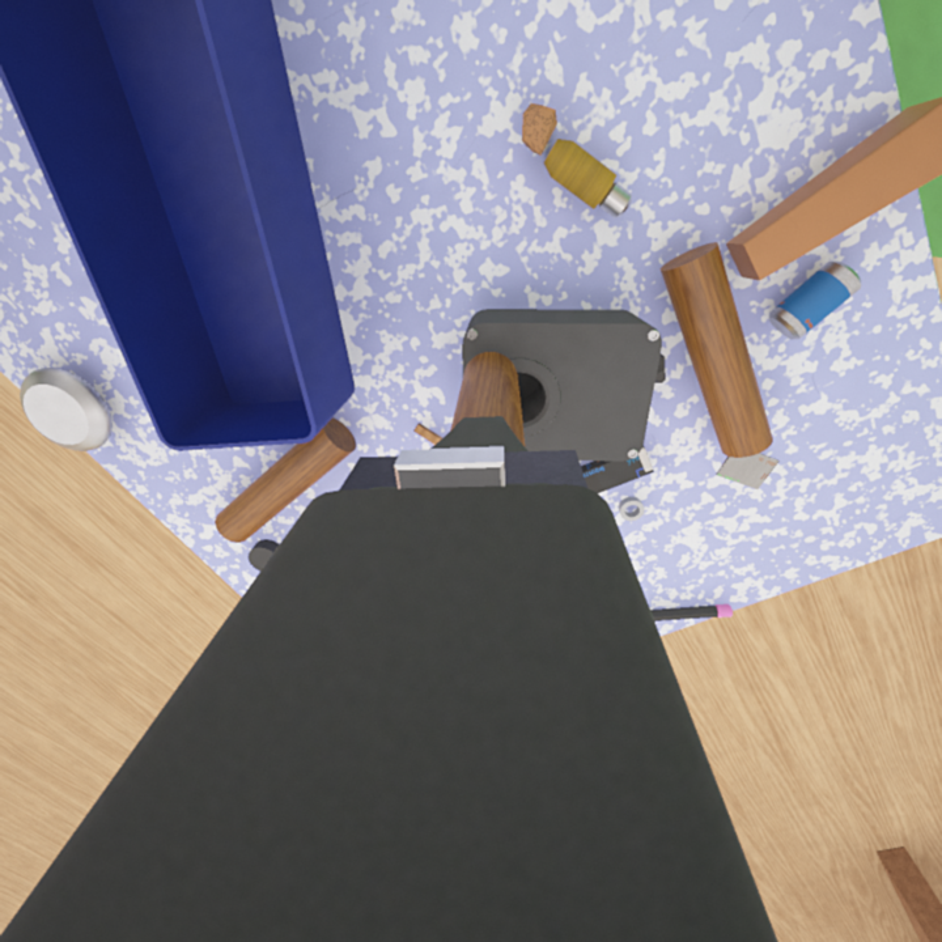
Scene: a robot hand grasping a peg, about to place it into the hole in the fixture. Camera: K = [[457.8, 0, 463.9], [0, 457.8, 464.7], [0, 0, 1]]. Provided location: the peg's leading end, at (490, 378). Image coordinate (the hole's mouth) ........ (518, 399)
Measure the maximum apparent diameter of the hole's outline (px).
55
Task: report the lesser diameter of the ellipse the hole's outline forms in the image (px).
51
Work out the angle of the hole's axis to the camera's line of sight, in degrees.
19
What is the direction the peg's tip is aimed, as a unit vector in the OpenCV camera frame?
[0.07, -0.47, 0.88]
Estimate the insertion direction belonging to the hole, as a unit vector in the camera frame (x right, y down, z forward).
[0.08, -0.46, 0.89]
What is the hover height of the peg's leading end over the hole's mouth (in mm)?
1
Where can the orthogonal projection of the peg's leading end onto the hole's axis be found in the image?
(518, 400)
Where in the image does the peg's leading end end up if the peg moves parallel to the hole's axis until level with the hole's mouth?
(490, 378)
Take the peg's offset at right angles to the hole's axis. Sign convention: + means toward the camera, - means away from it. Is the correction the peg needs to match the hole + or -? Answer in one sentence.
The correction is -.
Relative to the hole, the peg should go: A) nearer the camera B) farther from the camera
B
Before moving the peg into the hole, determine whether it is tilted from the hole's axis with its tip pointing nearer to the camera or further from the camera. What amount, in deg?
1° nearer
